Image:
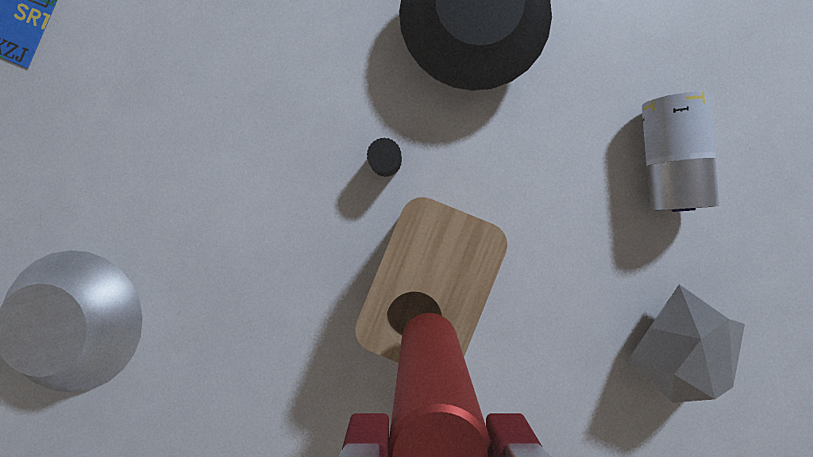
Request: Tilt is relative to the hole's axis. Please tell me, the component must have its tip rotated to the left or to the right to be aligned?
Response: To the left.

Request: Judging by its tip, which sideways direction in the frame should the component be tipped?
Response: Left

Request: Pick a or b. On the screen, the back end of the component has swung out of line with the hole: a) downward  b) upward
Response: a

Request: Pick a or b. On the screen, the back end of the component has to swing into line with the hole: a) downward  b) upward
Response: b

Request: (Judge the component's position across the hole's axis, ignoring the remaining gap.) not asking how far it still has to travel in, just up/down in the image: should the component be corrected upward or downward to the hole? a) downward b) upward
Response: b

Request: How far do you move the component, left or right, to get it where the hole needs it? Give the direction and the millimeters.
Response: 6.5 mm left
